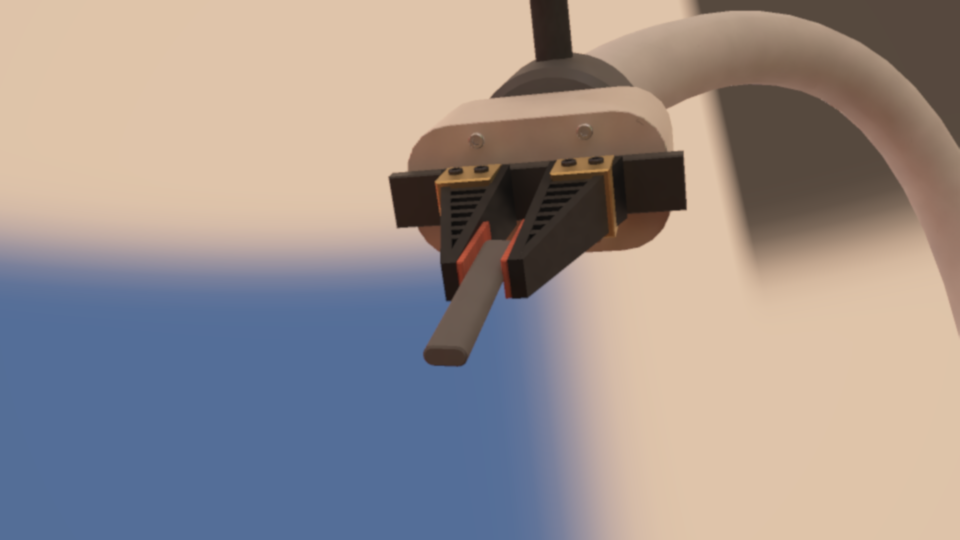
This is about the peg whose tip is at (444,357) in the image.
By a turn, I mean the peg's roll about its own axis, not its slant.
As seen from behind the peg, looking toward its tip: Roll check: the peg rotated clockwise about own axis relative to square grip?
No
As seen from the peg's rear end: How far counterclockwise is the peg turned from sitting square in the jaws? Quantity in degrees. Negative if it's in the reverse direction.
4.8
